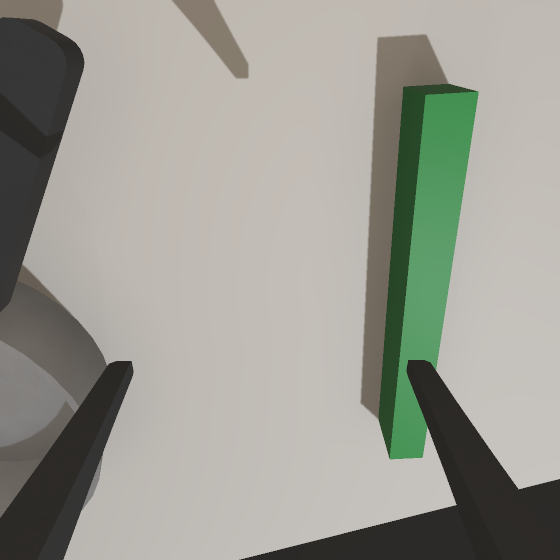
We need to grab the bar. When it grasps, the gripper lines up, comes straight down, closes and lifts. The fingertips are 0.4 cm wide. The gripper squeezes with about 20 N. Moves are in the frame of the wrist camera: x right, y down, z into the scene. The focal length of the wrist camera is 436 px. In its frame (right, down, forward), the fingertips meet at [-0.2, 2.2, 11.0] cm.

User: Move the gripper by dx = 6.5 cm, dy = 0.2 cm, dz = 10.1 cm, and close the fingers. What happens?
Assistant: It's held firmly, and lifts cleanly.

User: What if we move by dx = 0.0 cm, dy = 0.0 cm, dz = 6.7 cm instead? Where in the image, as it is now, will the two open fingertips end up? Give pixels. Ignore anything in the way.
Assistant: [188, 333] and [359, 332]

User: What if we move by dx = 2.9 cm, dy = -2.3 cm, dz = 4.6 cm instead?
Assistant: [257, 276] and [449, 276]

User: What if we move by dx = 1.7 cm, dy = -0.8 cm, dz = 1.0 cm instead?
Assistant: [207, 329] and [458, 329]

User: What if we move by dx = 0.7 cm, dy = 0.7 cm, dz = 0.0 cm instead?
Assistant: [160, 394] and [434, 392]
